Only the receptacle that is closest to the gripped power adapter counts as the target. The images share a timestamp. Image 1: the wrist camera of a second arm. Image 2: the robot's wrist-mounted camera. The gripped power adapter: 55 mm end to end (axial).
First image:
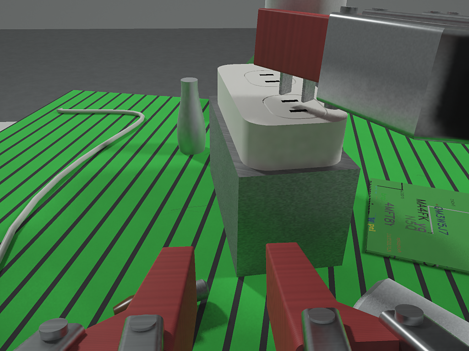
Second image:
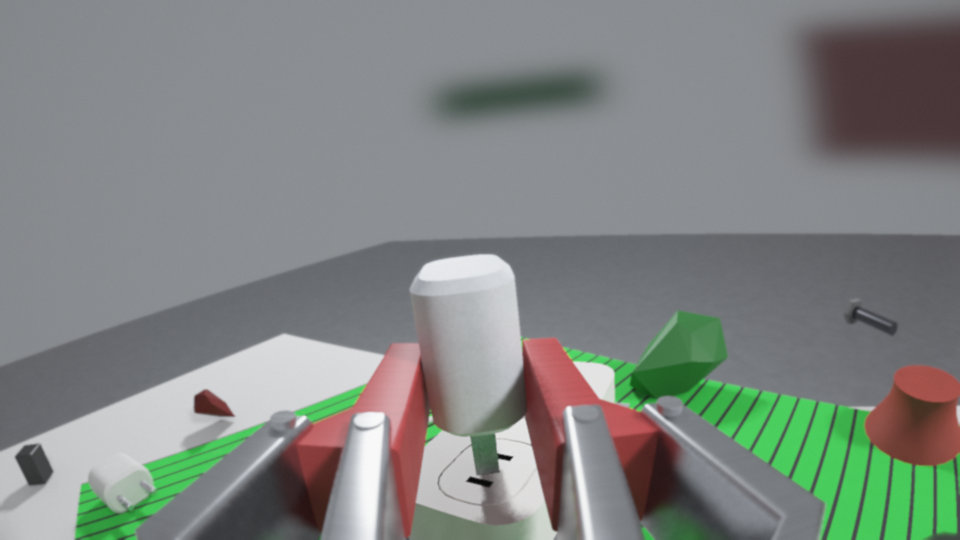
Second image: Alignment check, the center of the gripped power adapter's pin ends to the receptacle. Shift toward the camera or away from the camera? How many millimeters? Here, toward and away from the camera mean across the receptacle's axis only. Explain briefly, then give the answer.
The second image: tip at (487, 459), receptacle at (490, 468)
The first image: tip at (295, 97), receptacle at (294, 105)
Let g be the gap along the axis, d the offset away from the second image's camera, and s the offset to the right in the second image
s ≈ -0.5 mm
In the second image it looks 2.7 mm out along the axis: 0.8 g + 0.61 d = 2.7
In the first image it looks 0.5 mm across the axis (right is positive): -0.78 d + 0.62 s = 0.5
Solving: g = 4.2 mm, d = -1.0 mm
Answer: 1.0 mm away
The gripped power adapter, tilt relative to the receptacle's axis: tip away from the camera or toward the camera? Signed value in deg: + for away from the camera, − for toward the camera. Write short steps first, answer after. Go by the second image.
If it were straight, the gripped power adapter would be seen about 54° from end-on
It's seen about 54° from end-on
Its top leans 54 - 54 = 0°
Answer: 0
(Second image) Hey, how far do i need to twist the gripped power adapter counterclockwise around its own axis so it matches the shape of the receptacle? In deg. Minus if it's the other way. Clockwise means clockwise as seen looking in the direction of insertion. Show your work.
Across its tip, its midline runs from (475, 461) to (498, 458)
Matched to the receptacle, that would run from (477, 457) to (497, 461)
So it's rolled about 31° counterclockwise
Answer: -31
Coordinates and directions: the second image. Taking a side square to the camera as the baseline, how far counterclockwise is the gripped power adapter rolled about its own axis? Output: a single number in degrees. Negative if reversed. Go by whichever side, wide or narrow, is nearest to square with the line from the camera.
-2
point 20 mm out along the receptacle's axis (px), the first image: (298, 58)
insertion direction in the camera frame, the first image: [-0.01, 0.87, 0.49]
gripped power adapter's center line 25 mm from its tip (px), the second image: (476, 381)
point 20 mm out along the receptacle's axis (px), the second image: (482, 409)
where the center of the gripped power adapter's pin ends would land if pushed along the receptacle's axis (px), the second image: (488, 471)
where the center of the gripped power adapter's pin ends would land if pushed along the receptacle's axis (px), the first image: (295, 106)
